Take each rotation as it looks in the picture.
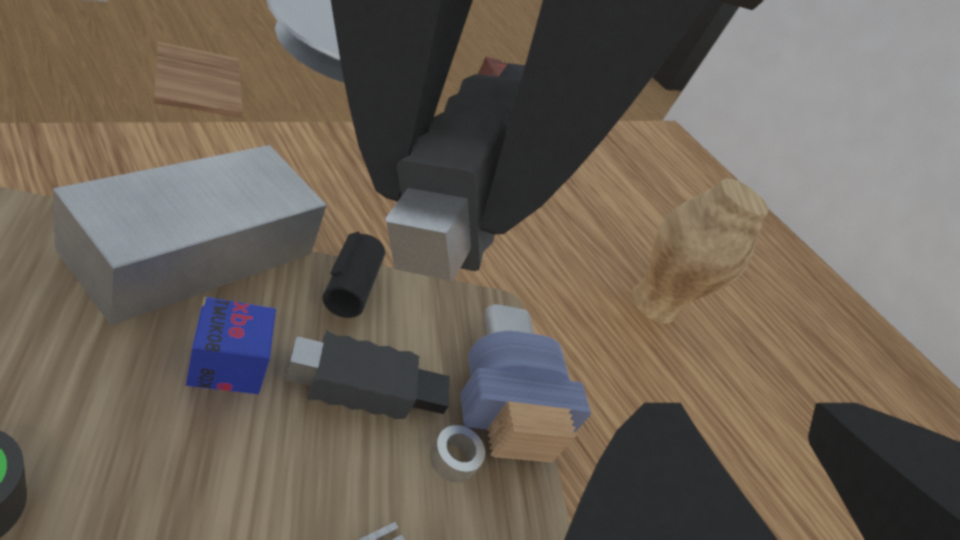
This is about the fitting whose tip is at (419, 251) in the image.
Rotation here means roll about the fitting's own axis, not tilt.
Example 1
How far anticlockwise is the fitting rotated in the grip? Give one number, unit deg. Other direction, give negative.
12

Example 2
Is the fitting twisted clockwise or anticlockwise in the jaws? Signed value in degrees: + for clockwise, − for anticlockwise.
-12
